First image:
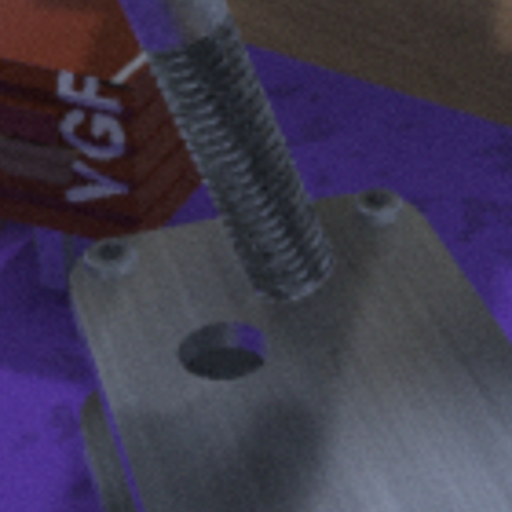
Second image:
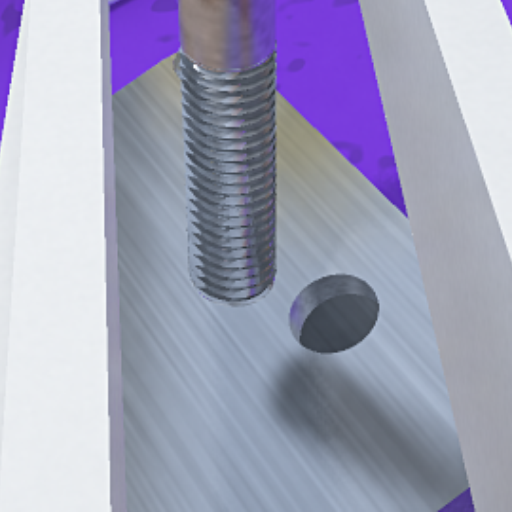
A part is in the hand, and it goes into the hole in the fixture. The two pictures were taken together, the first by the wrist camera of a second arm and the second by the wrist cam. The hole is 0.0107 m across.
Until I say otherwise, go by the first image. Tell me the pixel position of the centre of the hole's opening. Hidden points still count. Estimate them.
[224, 350]
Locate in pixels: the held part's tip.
[295, 275]
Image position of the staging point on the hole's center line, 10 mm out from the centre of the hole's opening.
[223, 282]
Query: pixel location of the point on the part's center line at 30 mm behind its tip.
[199, 60]
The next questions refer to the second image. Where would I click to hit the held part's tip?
[232, 274]
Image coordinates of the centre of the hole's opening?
[333, 313]
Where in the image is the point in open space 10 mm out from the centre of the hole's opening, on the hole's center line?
[304, 259]
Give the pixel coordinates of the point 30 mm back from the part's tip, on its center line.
[228, 73]
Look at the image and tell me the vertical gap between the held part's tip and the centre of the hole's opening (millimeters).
11 mm
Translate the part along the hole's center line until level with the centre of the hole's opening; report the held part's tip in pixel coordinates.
[266, 333]
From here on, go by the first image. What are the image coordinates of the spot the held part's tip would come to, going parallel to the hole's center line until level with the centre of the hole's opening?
[294, 352]
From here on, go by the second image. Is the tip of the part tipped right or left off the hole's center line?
Left
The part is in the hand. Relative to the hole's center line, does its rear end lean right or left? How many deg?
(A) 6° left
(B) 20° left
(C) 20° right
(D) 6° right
C
